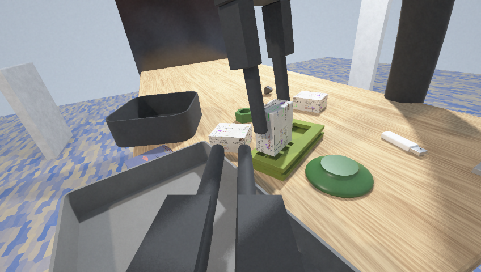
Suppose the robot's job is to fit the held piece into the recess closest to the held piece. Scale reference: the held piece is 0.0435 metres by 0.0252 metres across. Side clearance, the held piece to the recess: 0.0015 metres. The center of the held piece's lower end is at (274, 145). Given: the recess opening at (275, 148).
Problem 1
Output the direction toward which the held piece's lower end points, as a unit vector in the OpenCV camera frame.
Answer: [0.09, 0.87, 0.48]
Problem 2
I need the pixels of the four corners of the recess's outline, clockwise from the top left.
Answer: (255, 153), (275, 137), (294, 143), (275, 160)
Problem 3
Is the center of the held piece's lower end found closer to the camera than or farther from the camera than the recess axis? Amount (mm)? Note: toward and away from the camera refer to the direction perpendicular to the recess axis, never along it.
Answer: Hard to tell from this view: probably between 4 mm closer and 6 mm farther. A closer look or another angle would help.
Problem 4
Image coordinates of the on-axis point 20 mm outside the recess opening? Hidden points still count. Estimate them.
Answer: (275, 134)
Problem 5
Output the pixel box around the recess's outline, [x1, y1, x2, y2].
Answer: [255, 137, 294, 160]
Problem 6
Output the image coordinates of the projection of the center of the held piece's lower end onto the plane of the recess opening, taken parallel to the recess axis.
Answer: (274, 148)
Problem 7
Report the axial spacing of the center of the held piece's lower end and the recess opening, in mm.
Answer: 4
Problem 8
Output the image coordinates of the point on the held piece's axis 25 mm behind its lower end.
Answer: (274, 127)
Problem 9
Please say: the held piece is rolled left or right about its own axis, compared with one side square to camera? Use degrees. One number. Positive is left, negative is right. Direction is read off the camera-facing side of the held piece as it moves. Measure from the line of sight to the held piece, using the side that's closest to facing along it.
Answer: 31
